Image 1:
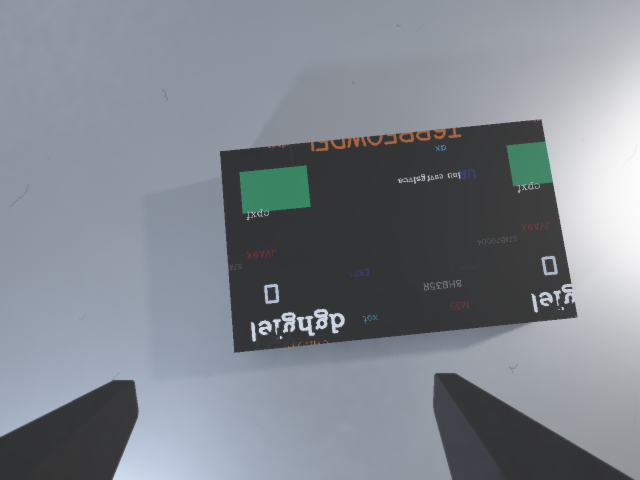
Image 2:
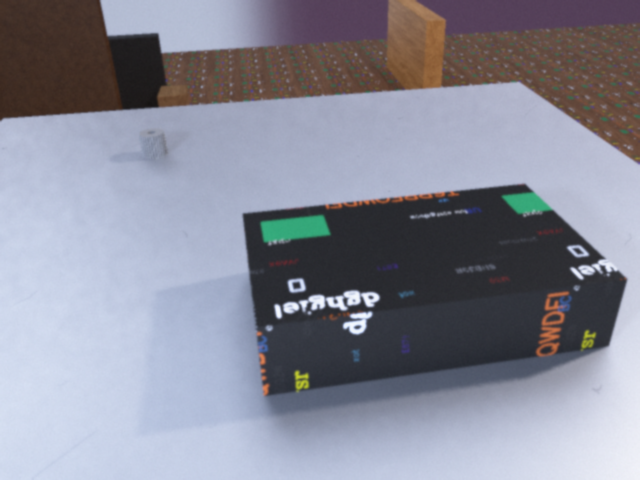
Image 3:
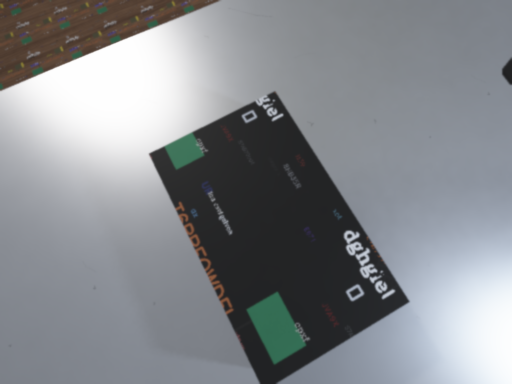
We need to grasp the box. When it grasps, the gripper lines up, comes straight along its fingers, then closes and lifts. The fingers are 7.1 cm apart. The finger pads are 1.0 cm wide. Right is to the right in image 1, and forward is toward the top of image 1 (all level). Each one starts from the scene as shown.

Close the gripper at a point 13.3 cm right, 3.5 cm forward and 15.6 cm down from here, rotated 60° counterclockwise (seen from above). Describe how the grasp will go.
It slips out as the fingers close.

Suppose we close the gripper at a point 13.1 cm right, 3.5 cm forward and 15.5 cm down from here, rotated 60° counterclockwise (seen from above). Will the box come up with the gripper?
No

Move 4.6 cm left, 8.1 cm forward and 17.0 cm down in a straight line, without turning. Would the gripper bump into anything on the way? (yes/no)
yes

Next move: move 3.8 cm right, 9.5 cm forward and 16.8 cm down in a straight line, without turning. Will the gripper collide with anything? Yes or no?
Yes

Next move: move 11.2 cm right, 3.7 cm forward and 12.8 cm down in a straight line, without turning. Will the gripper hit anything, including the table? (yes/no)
no

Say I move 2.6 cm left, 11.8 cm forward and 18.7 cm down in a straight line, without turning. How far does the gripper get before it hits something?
About 16.6 cm
